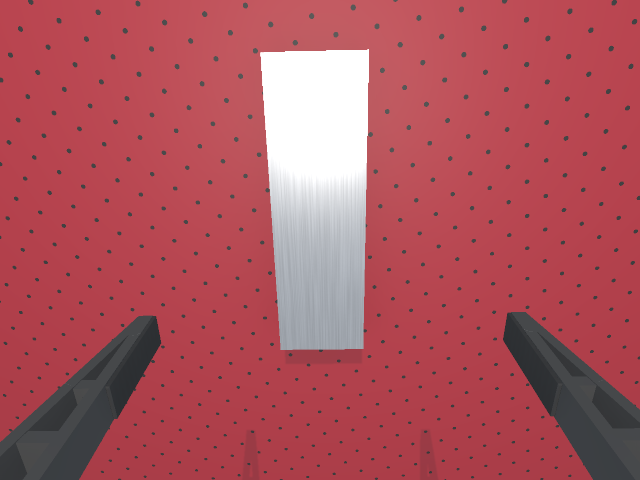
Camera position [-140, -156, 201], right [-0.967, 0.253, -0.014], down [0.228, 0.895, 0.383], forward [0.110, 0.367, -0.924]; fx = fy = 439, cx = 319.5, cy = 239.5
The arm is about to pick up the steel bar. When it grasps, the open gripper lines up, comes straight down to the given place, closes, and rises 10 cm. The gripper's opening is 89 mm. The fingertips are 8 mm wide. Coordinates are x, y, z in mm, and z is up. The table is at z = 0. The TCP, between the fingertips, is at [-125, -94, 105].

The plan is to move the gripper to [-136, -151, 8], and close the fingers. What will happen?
It swings in the fingers, since they grip too far from its center of mass.

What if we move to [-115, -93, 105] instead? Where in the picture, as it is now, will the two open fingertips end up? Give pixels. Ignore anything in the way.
[122, 339] and [463, 335]

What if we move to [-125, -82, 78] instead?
[201, 311] and [477, 308]
